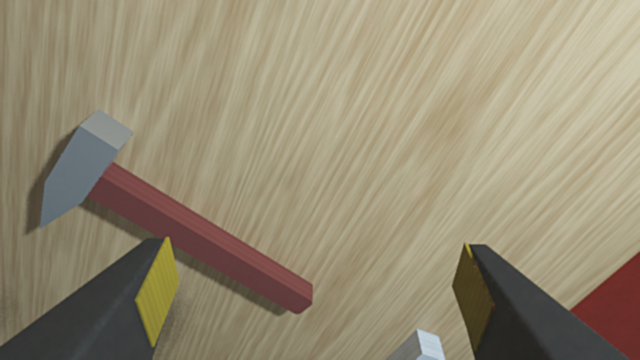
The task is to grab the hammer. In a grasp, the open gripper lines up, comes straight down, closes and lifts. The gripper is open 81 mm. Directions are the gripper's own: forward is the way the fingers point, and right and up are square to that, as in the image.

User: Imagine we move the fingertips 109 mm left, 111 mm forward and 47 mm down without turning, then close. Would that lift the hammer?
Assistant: No
